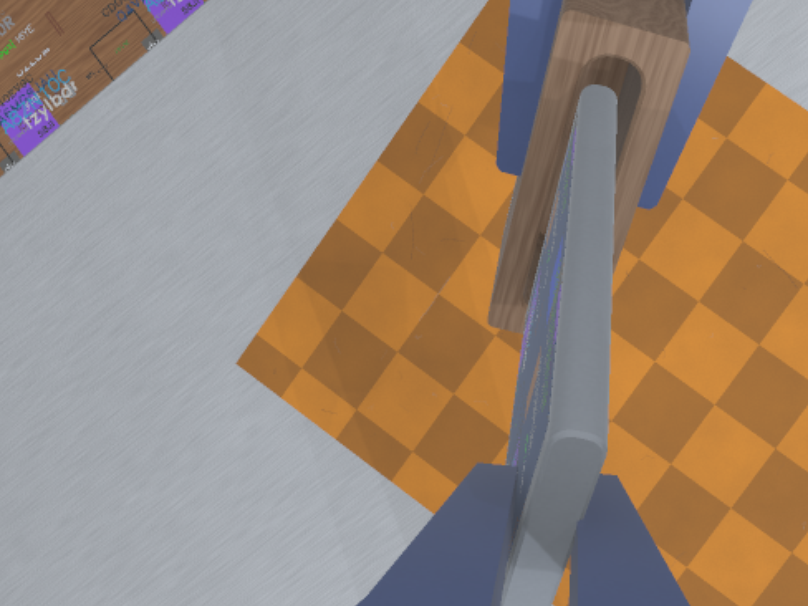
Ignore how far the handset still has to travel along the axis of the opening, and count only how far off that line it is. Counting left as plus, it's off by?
2.0 mm
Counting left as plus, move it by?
-2.0 mm
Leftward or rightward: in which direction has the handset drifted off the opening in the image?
Leftward
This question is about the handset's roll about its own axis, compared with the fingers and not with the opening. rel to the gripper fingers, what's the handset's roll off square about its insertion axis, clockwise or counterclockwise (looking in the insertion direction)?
clockwise
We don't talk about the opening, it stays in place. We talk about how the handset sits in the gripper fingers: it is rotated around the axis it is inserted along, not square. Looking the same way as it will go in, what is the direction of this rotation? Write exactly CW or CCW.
CW
